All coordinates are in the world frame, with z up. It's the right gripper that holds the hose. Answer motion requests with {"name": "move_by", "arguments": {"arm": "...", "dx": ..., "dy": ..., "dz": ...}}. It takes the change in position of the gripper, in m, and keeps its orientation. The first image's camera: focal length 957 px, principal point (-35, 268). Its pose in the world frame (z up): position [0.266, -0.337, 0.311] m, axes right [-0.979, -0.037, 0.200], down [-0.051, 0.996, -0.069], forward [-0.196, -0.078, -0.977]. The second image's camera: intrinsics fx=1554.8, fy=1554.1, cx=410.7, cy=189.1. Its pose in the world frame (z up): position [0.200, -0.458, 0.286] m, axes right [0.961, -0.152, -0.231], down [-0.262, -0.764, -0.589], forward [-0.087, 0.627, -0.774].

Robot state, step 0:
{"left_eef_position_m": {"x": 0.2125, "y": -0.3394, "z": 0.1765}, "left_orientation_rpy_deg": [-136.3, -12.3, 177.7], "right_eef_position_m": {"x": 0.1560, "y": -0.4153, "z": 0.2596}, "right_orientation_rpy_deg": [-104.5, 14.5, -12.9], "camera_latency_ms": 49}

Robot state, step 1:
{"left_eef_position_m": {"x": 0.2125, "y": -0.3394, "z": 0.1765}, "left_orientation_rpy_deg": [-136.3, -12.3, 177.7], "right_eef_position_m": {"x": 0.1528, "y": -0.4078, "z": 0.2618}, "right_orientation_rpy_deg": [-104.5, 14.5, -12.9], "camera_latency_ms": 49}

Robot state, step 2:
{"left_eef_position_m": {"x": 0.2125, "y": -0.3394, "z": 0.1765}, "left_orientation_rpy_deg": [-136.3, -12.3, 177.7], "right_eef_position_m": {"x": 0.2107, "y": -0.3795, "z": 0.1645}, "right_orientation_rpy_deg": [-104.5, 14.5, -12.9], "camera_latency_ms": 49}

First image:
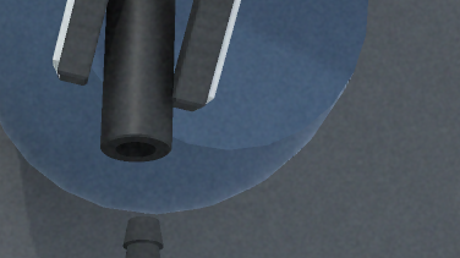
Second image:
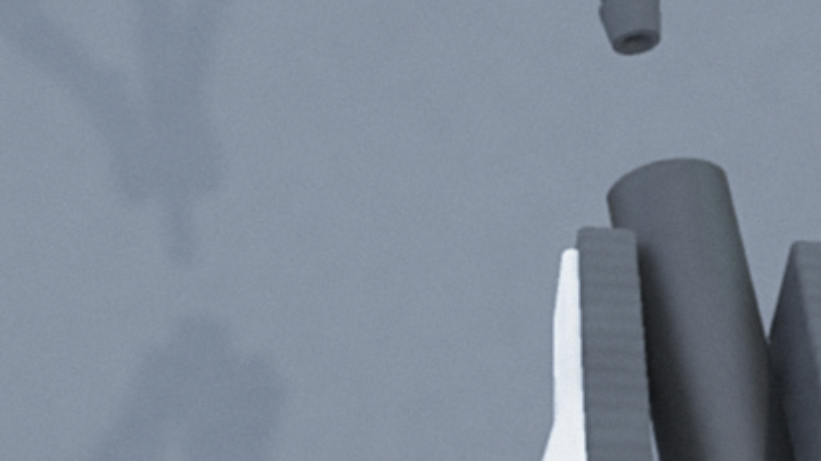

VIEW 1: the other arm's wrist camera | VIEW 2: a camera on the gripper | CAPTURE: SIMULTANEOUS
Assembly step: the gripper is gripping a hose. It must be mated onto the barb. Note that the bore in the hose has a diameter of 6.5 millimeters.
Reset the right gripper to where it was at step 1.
{"name": "move_by", "arguments": {"arm": "right", "dx": -0.0579, "dy": -0.0283, "dz": 0.0973}}
